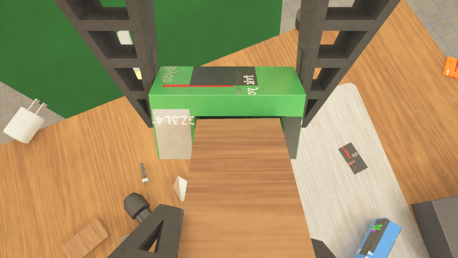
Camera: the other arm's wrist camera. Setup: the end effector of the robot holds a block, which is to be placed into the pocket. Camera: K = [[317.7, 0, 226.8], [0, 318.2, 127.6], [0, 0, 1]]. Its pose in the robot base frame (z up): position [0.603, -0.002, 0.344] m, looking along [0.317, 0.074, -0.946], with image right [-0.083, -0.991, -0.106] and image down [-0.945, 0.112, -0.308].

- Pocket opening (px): x=239, y=132
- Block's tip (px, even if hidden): x=237, y=128
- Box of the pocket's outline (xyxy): [193, 116, 285, 147]
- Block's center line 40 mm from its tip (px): x=243, y=241
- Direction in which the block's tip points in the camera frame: [0.00, -0.55, 0.83]
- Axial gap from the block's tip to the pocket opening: 1 mm
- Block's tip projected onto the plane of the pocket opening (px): x=237, y=126

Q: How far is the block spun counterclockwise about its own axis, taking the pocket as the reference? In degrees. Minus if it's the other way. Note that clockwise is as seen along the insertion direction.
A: 0.9

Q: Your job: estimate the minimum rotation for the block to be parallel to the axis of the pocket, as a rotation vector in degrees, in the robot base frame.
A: [0, 0, 0]

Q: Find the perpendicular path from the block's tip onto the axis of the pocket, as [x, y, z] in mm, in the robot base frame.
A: [-1.3, -0.2, -1.6]

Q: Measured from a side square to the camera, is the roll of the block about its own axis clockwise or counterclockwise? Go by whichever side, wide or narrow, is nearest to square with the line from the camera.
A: Clockwise

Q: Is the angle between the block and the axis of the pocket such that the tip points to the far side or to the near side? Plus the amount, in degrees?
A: 0.0 degrees

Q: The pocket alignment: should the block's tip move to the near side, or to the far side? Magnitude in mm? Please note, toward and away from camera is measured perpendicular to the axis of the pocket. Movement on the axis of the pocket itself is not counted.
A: Far side, 2 mm

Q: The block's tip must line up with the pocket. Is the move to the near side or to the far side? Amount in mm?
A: Far side, 2 mm

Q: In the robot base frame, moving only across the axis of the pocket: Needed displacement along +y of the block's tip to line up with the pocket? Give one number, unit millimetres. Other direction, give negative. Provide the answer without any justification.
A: 0
